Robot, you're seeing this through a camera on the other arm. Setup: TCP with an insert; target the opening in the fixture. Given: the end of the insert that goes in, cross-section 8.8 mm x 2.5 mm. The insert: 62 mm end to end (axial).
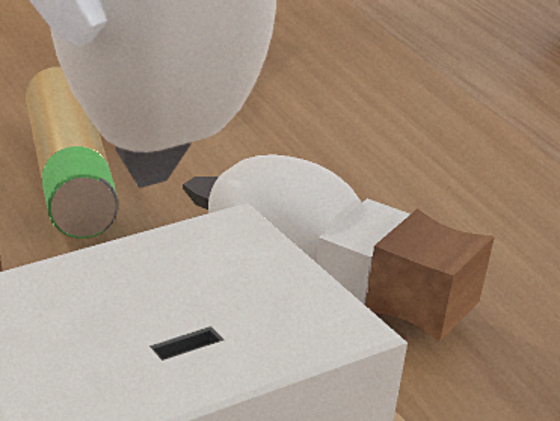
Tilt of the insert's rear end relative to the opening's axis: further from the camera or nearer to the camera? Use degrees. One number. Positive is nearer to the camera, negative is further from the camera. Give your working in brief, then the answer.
If it were straight, the insert would be seen about 62° from end-on
It's seen about 51° from end-on
Its rear end leans 62 - 51 = 11° nearer to the camera, so its tip points further from the camera
Answer: 11

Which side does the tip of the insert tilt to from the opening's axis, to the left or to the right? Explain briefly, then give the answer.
Tip at (151, 181)
20 mm back along its center line: (159, 30)
If it were straight, that would be at (147, 12)
The difference has a component of 12.4 px to the right
At about 9.22 px/mm, that's 12.4 / 9.22 = 1.3 mm
Its rear end leans asin(1.3 / 20) = 4° that way, so its tip points to the left
Answer: left

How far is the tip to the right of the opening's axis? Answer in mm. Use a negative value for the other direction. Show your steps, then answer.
Tip at (151, 181), opening at (187, 343)
Gap along the axis ≈ 26.5 mm
Pushed straight in, it lands at (155, 356)
Its miss has a component of 31.9 px to the left
Scale that way ≈ 7.06 px/mm
Offset = 31.9 / 7.06 = 4.5 mm
Answer: -4.5

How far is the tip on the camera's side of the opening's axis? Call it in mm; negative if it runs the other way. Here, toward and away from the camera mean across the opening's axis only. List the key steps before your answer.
Tip at (151, 181), opening at (187, 343)
Gap along the axis ≈ 26.5 mm
Pushed straight in, it lands at (155, 356)
Its miss has a component of 13.3 px nearer to the camera
Scale that way ≈ 4.27 px/mm
Offset = 13.3 / 4.27 = 3.1 mm
Answer: 3.1
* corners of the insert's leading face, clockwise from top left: (135, 183), (163, 175), (166, 180), (139, 188)
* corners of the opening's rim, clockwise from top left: (152, 346), (210, 328), (221, 339), (163, 358)
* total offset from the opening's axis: 5.5 mm
